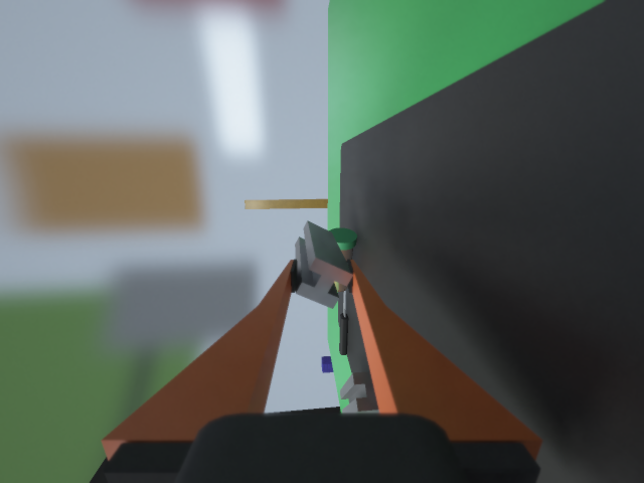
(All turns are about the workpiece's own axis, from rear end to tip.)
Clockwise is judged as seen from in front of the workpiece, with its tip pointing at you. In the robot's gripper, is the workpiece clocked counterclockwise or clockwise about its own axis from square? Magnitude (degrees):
counterclockwise, 28 degrees

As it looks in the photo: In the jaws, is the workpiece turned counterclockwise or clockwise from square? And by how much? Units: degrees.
clockwise, 28 degrees
